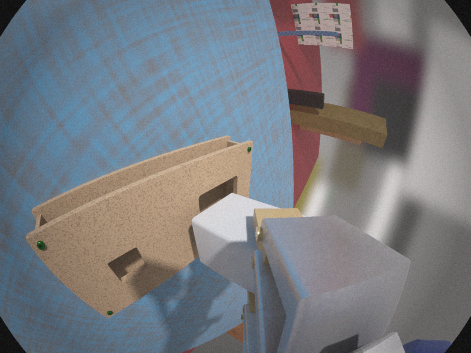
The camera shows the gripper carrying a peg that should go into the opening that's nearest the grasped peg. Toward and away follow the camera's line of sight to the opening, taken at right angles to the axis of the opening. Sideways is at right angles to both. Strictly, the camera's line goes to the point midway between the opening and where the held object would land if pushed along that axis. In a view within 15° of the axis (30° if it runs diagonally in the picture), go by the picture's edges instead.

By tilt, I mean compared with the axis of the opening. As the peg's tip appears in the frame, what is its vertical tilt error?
Tip tilted down
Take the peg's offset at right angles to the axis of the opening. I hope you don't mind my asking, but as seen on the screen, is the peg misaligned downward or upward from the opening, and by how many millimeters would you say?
Downward, 14 mm
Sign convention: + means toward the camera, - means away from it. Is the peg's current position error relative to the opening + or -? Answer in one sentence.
The error is +.
